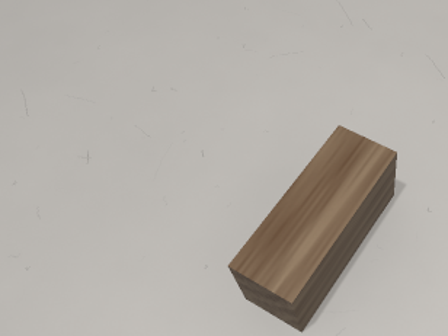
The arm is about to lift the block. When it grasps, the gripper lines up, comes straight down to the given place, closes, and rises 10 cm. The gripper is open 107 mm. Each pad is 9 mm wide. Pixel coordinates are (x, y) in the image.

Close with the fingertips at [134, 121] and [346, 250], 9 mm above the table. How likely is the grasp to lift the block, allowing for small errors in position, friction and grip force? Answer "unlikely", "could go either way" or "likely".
could go either way
